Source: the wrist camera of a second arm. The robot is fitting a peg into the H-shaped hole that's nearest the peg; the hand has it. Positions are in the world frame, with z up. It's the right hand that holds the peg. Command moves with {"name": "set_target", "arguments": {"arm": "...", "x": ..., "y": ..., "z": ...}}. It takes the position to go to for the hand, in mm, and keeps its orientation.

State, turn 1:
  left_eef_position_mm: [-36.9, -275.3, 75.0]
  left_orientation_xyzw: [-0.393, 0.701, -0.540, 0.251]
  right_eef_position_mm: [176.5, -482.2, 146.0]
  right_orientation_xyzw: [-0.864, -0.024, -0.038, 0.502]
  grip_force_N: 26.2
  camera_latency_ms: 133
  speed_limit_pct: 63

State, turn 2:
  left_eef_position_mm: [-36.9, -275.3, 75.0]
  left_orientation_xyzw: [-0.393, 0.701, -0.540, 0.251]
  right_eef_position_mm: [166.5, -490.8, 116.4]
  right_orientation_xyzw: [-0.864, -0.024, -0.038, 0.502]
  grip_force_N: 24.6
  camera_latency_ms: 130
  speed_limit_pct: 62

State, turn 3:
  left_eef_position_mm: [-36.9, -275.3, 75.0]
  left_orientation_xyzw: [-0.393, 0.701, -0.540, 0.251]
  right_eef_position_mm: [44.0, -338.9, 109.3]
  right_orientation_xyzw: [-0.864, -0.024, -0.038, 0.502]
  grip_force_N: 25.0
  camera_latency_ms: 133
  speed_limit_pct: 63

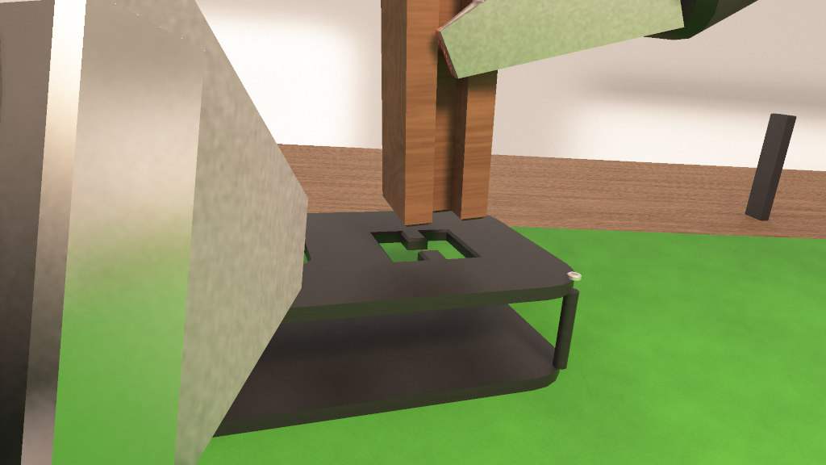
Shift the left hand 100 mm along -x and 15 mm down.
{"name": "set_target", "arguments": {"arm": "left", "x": -136.9, "y": -275.3, "z": 60.0}}
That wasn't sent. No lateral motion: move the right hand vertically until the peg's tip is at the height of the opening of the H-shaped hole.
{"name": "set_target", "arguments": {"arm": "right", "x": 44.0, "y": -338.9, "z": 93.9}}
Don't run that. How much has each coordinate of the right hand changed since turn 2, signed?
[-122.5, 151.9, -7.1]
